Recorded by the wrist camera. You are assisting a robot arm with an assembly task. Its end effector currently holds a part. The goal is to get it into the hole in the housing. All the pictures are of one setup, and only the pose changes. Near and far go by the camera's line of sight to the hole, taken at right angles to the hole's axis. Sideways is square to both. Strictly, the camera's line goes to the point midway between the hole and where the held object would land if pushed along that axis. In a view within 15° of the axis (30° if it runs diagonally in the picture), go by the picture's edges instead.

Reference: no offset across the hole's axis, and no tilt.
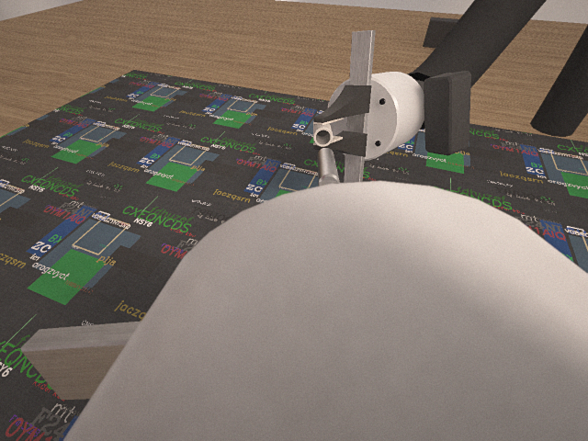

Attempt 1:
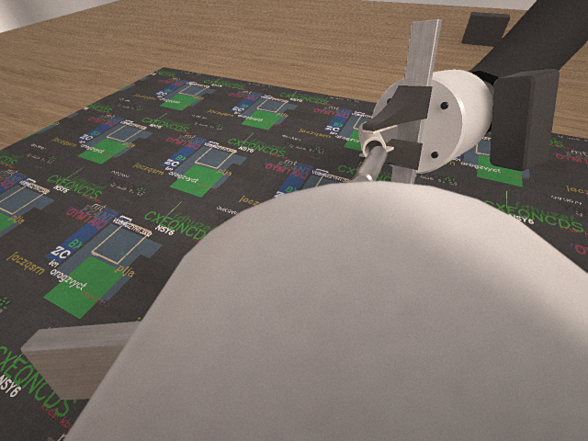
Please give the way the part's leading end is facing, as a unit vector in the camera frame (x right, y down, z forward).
[0.40, -0.44, 0.80]
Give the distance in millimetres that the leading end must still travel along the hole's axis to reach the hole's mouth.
12.3 mm
